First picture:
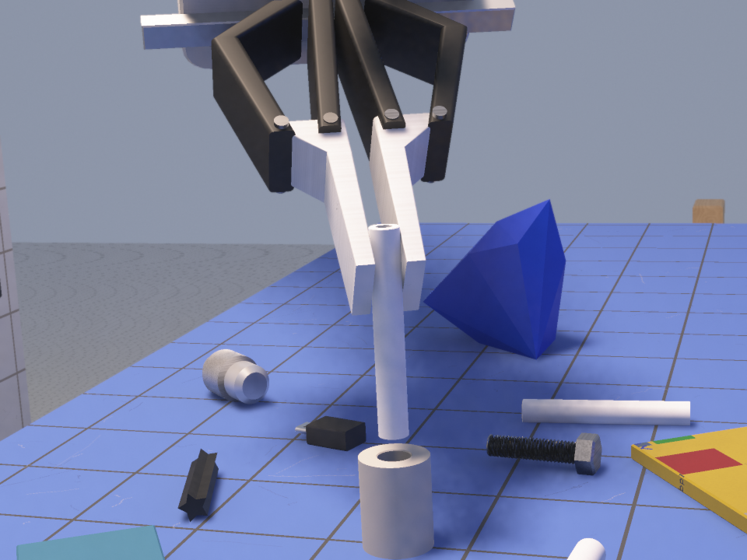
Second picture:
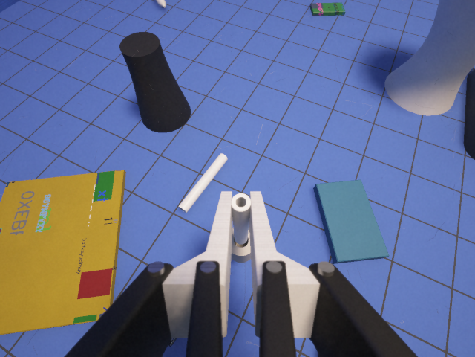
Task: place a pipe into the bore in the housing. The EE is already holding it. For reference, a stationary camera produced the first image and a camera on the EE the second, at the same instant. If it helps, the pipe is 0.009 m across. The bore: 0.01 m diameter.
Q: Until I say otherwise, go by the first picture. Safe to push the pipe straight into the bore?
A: Yes. It's lined up and straight, so push it straight in.
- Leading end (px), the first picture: [393, 434]
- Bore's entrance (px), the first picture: [394, 455]
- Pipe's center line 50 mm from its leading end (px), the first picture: [385, 269]
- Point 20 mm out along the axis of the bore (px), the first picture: [391, 390]
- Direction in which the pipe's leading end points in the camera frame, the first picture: [0.05, 0.98, 0.21]
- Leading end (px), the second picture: [241, 237]
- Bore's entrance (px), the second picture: [241, 240]
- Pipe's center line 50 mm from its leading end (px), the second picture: [241, 211]
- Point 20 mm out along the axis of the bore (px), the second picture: [241, 232]
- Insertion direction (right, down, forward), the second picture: [0.00, 0.46, 0.89]
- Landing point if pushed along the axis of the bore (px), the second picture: [241, 240]
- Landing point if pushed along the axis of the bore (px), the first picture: [394, 455]
